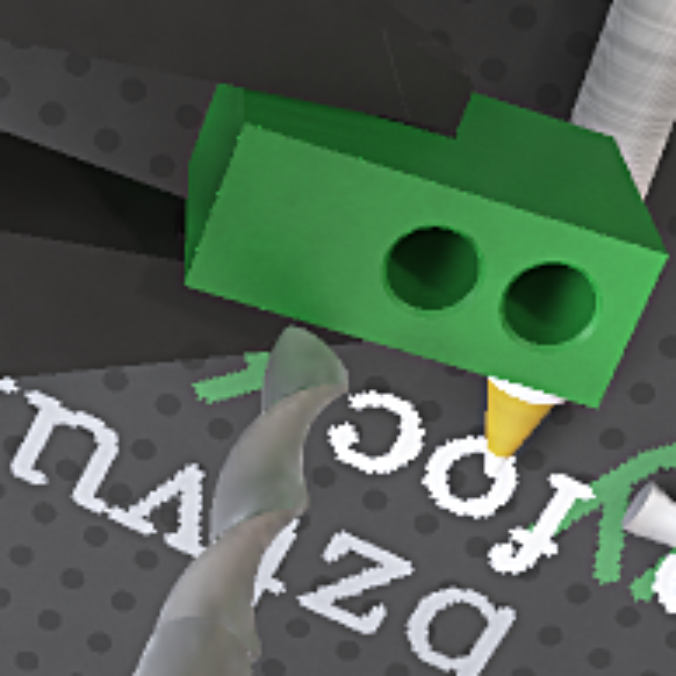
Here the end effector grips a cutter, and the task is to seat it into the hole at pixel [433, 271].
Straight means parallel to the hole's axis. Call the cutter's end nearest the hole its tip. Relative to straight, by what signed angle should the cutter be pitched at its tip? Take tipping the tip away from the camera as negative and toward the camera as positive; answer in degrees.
+3.5°

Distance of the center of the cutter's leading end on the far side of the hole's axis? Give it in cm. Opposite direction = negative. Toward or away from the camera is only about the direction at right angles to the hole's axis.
+0.6

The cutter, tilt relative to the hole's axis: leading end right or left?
right

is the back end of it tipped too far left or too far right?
left

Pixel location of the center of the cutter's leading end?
x=315, y=356

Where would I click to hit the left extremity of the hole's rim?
x=387, y=278

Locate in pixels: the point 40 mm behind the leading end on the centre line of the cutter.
x=218, y=610

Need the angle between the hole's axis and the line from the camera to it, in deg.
28.8 deg

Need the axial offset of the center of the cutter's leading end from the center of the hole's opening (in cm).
0.3 cm

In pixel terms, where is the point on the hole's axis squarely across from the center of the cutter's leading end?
x=436, y=287

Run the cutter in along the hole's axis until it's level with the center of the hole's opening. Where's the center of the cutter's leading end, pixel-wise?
x=313, y=340

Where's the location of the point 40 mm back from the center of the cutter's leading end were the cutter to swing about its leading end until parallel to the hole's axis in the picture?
x=338, y=629
